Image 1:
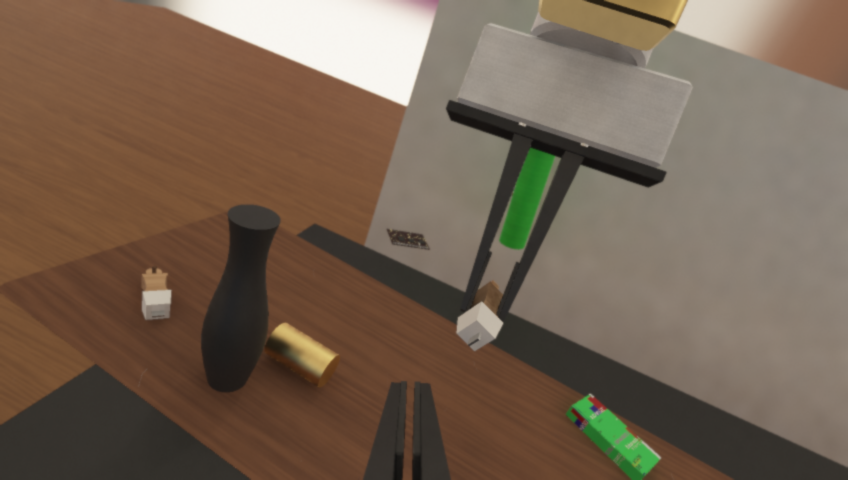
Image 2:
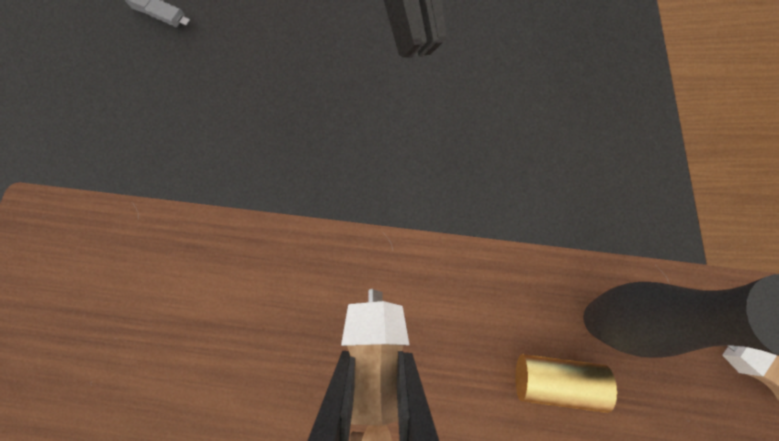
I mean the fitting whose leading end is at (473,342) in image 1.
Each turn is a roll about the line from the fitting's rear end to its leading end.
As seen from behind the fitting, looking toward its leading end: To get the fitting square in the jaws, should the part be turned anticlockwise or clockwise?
clockwise
